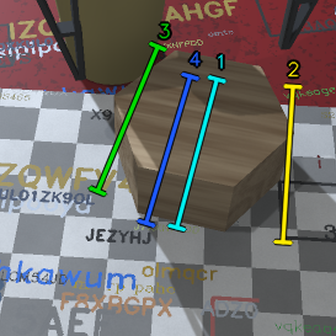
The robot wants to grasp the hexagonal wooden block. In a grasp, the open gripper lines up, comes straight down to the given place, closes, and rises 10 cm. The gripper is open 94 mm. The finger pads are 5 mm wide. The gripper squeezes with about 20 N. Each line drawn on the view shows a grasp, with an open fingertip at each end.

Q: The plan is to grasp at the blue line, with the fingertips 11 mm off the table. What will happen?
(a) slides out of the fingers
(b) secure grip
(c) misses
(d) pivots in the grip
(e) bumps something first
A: b
